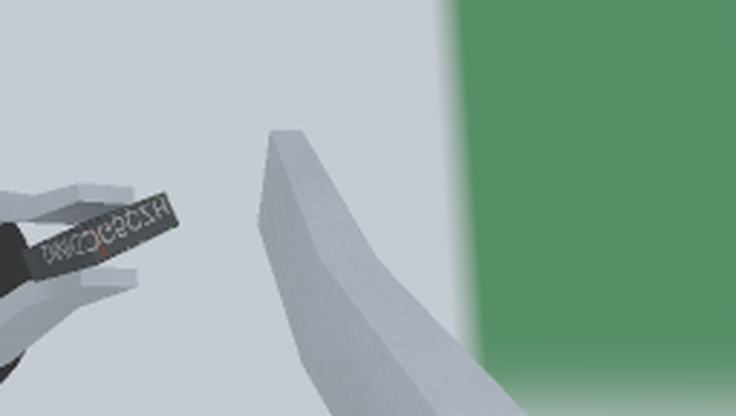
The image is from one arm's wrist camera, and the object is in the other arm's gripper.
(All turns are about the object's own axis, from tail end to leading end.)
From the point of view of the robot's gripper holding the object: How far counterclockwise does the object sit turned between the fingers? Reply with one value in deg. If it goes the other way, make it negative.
-25
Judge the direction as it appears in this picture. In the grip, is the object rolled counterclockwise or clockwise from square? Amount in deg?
25 degrees counterclockwise
